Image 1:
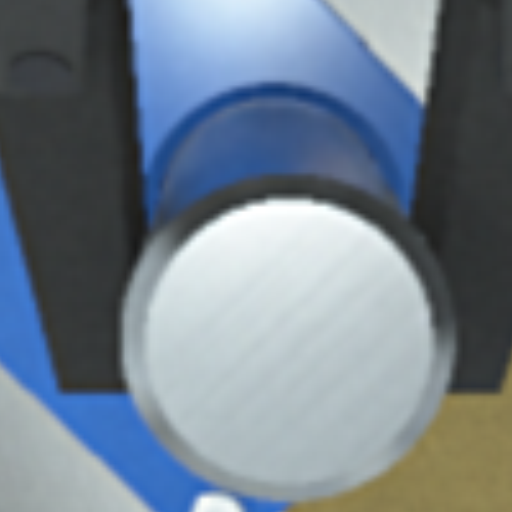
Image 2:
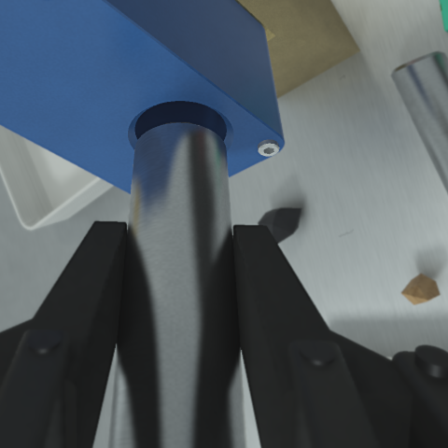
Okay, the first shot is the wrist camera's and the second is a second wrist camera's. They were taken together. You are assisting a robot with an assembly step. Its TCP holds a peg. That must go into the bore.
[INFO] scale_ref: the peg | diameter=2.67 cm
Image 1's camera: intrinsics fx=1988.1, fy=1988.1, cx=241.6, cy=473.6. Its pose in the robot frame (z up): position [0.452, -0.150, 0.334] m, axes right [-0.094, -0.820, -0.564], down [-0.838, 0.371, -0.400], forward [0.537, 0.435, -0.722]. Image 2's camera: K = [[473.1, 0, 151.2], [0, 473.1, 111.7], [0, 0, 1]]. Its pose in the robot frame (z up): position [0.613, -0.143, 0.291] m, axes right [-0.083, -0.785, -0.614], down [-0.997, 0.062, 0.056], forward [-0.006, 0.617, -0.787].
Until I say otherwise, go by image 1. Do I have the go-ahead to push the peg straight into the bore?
Not yet. Move the peg 1 mm down in the image. Then slide it straight in.
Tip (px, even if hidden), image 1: [273, 219]
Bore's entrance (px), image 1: [273, 219]
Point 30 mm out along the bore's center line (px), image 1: [277, 256]
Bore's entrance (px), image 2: [180, 137]
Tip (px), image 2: [180, 147]
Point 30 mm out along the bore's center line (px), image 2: [179, 227]
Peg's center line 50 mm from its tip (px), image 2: [178, 324]
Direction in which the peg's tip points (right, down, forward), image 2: [0.05, -0.74, 0.67]
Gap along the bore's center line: 4 mm
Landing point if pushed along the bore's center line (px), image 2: [180, 136]
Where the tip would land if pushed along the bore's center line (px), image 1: [273, 214]
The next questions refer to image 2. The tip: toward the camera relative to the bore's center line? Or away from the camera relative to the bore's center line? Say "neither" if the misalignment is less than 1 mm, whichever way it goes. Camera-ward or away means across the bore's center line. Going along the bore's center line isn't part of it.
neither
